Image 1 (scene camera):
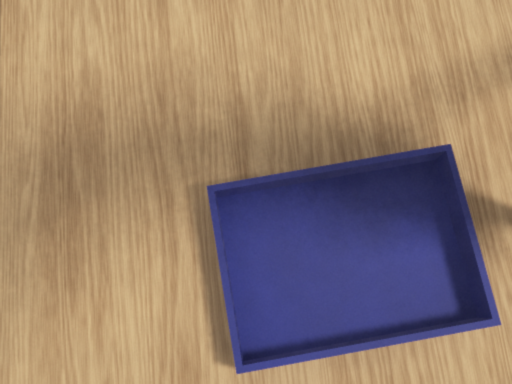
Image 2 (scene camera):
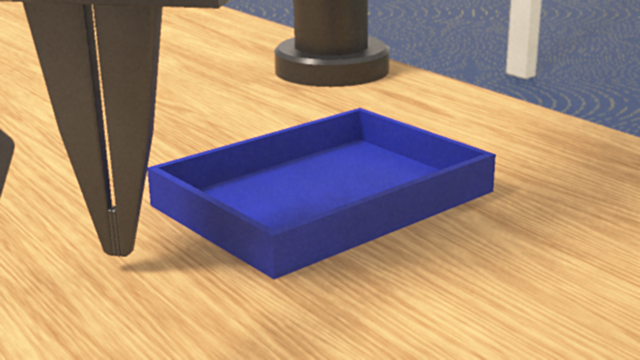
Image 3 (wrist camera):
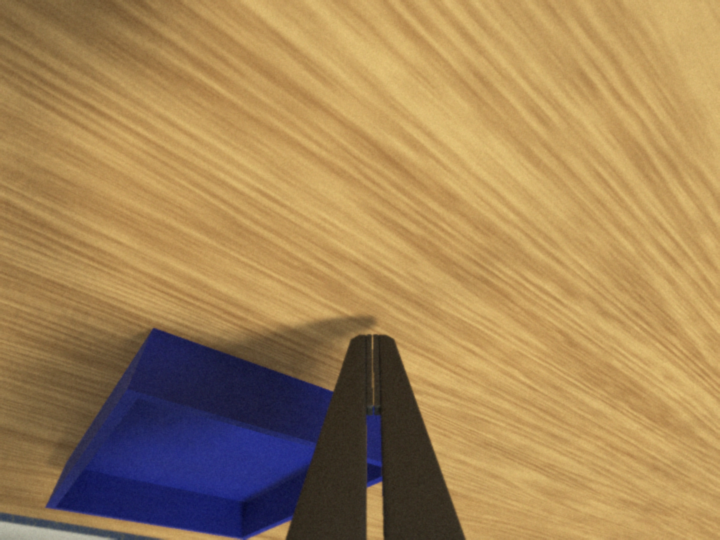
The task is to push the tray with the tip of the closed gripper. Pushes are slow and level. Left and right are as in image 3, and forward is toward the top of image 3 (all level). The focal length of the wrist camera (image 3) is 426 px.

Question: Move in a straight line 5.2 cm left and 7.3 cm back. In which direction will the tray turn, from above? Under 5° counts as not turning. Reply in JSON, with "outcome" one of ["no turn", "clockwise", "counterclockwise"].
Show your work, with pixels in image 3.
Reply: The push goes from [372, 338] to [246, 437].
In image 3, it goes mostly left.
The center of mass is at [215, 455]. Projected to the push's height, it's at [214, 459].
The push's line passes through the center of mass.
Pushing left, through the center of mass, slides it with almost no turn.
Answer: {"outcome": "no turn"}

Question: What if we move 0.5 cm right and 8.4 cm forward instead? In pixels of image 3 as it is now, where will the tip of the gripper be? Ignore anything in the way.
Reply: [418, 27]

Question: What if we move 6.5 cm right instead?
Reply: [589, 340]

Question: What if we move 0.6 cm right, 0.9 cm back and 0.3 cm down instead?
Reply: [389, 347]

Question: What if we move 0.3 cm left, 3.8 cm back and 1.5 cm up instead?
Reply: [361, 438]

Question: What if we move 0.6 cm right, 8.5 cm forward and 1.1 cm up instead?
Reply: [432, 44]
